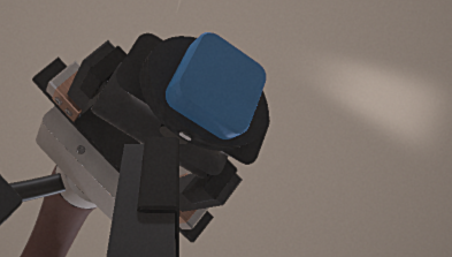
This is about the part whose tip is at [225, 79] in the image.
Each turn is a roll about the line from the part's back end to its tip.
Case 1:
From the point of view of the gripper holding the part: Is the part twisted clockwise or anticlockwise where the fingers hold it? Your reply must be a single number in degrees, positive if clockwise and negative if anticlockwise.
15
